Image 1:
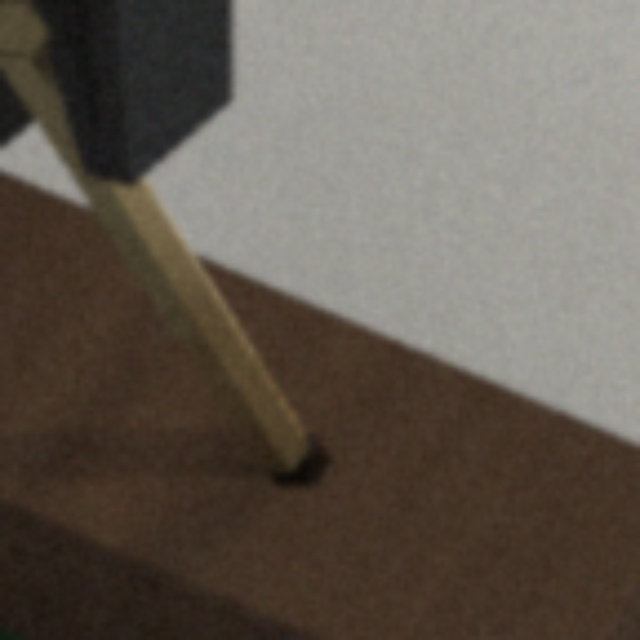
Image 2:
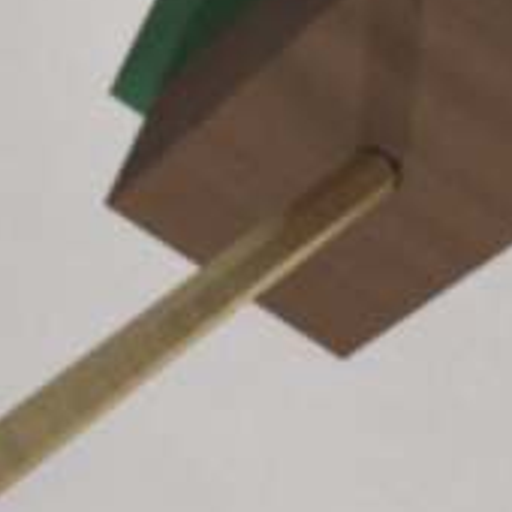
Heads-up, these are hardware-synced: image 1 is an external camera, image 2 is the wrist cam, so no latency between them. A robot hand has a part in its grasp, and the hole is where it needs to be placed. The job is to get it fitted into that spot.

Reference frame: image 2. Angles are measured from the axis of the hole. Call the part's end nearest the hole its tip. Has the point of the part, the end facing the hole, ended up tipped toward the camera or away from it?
Away from it

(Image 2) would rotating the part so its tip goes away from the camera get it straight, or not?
no

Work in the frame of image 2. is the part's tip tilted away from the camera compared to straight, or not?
yes

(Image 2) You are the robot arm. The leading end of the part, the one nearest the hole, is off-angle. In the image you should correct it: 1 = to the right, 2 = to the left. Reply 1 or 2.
2

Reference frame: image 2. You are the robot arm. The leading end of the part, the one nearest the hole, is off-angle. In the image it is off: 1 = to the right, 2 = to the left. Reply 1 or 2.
1

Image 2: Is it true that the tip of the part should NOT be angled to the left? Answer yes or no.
no

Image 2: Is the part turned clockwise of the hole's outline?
Yes.

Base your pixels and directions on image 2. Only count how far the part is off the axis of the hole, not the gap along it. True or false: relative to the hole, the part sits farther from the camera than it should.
False

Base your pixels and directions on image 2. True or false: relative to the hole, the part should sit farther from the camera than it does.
True

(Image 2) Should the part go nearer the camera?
No
